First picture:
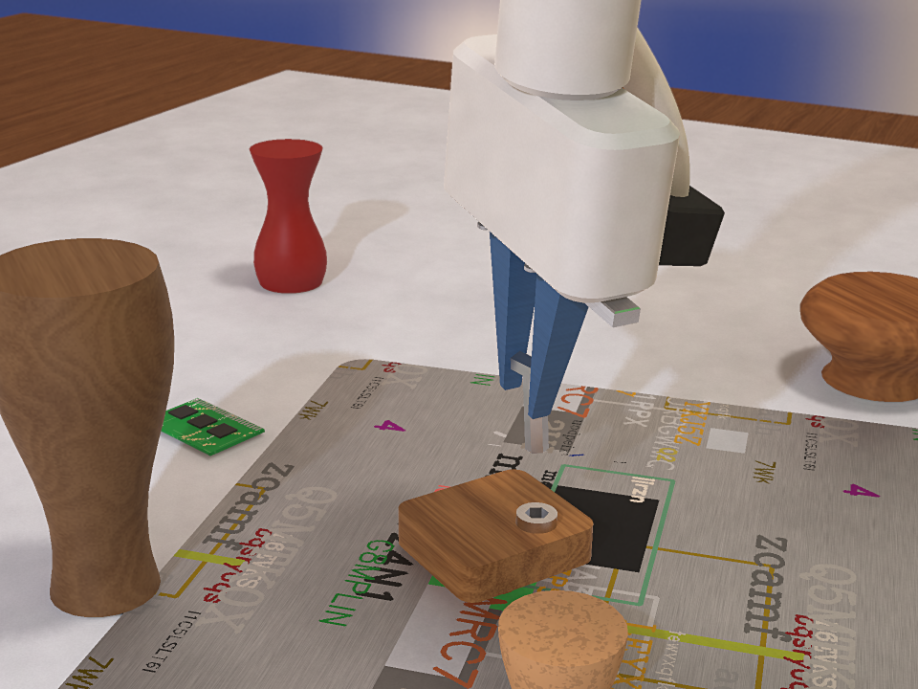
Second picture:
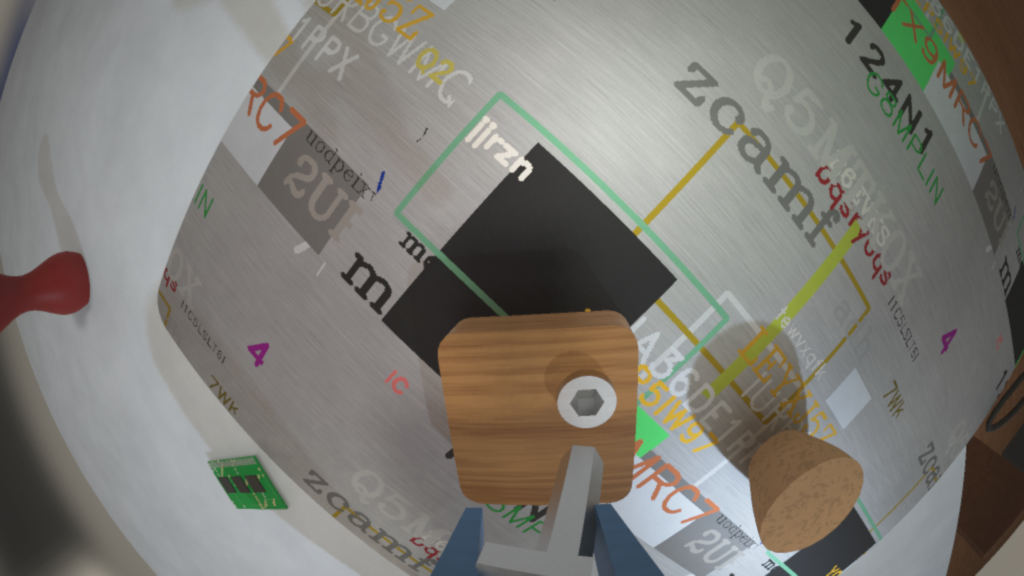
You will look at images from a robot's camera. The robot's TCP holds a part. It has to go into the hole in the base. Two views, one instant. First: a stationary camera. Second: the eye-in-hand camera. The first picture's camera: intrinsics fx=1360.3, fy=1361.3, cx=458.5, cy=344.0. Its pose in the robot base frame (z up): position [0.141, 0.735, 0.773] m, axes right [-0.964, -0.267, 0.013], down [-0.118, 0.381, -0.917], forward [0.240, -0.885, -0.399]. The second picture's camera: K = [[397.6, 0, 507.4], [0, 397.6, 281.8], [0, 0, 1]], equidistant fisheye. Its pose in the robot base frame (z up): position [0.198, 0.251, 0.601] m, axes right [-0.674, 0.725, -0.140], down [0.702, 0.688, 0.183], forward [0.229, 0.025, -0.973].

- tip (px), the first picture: (536, 450)
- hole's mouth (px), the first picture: (536, 512)
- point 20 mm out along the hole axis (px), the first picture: (538, 466)
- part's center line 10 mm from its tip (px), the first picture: (536, 425)
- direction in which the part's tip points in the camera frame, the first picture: [0.04, 0.95, 0.30]
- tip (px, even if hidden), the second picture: (582, 459)
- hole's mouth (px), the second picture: (587, 402)
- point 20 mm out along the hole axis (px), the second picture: (590, 444)
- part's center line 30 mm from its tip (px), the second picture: (560, 570)
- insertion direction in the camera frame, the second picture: [0.14, -0.18, 0.97]
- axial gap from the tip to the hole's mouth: 2.61 cm
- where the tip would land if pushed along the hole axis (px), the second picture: (579, 402)
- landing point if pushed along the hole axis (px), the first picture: (534, 510)
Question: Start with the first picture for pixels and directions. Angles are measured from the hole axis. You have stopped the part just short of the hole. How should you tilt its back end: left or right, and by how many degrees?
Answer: Right, 4°
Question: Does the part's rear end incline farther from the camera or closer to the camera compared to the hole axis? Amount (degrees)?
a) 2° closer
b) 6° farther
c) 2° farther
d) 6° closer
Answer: b
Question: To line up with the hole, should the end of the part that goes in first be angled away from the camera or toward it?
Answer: away
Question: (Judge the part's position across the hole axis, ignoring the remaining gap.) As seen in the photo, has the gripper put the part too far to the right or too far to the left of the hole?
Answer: It has put it too far to the left.
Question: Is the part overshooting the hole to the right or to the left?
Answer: left
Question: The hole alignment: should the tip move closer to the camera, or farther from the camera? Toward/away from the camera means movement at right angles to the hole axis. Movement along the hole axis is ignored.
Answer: closer
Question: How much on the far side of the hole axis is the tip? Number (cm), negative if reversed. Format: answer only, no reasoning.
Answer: 0.18
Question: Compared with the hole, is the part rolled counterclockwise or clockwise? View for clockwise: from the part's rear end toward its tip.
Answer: clockwise
